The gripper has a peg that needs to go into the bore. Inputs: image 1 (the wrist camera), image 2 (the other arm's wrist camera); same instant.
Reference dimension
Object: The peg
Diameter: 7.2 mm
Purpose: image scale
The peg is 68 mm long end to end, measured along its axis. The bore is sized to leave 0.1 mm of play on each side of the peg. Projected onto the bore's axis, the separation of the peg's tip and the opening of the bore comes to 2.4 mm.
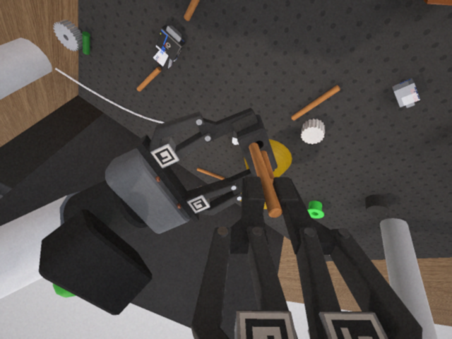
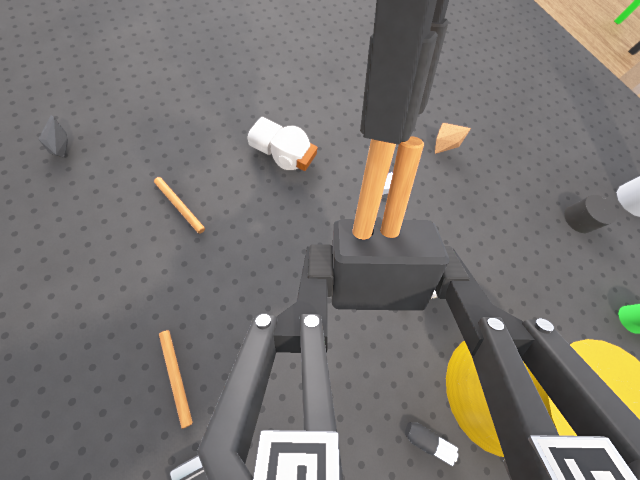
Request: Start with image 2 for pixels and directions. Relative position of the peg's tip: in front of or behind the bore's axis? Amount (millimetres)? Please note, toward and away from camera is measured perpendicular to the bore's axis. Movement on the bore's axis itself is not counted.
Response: in front, 4.6 mm
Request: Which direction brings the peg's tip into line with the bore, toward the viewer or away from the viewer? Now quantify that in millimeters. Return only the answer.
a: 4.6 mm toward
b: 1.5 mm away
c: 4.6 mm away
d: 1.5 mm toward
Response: c
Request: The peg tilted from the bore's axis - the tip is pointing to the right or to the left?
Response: left
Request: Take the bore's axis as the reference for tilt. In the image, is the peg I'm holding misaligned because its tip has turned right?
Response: No
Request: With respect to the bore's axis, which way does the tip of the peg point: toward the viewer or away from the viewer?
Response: toward
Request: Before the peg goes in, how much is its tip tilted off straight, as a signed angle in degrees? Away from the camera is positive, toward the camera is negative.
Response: -3°
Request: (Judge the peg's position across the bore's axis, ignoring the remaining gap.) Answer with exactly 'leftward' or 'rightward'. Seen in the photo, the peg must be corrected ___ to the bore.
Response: rightward
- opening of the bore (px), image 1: (259, 144)
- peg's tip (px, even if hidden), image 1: (253, 146)
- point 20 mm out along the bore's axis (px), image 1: (262, 158)
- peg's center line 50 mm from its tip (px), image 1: (268, 190)
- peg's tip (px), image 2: (361, 233)
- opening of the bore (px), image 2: (364, 230)
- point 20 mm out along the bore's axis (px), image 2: (371, 187)
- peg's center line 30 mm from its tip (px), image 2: (379, 159)
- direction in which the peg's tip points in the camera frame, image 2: [-0.08, 0.73, 0.67]
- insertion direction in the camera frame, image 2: [0.00, 0.70, 0.71]
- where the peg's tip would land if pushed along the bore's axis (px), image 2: (360, 238)
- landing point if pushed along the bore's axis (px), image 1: (253, 144)
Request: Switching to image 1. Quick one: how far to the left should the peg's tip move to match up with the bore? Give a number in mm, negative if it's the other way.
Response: -4.5
